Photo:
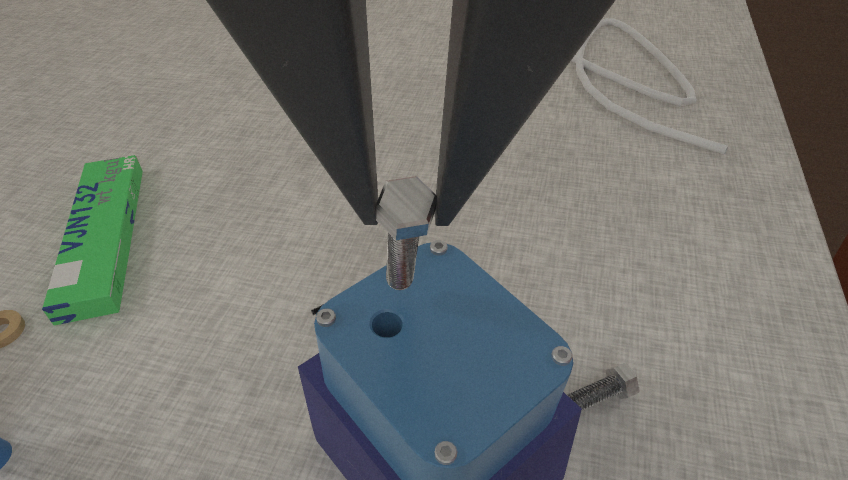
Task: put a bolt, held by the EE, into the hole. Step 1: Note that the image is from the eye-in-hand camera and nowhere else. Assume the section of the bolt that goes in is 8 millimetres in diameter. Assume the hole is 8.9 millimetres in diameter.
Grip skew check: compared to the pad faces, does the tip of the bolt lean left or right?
left
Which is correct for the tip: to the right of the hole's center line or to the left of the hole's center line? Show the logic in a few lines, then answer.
Tip at (399, 278), hole at (387, 323)
Gap along the axis ≈ 8.6 mm
Pushed straight in, it lands at (399, 296)
Its miss has a component of 12.8 px right
Scale that way ≈ 3.41 px/mm
Offset = 12.8 / 3.41 = 3.8 mm
Final answer: right
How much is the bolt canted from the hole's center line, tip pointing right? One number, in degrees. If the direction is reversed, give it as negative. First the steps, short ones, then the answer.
Tip at (399, 278)
30 mm back along its center line: (404, 230)
If it were straight, that would be at (399, 202)
The difference has a component of 3.9 px right
At about 4.04 px/mm, that's 3.9 / 4.04 = 1.0 mm
Its rear end leans asin(1.0 / 30) = 2° that way, so its tip points left
Final answer: -2
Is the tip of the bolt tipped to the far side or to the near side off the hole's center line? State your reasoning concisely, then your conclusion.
If it were straight, the bolt would be seen about 39° from end-on
It's seen about 23° from end-on
Its rear end leans 39 - 23 = 16° to the near side, so its tip points to the far side
Final answer: far side
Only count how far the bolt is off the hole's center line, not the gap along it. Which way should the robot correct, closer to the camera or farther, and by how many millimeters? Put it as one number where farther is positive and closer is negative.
-9.7 mm
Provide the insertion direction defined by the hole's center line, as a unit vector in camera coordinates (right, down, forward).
[-0.03, 0.68, 0.73]
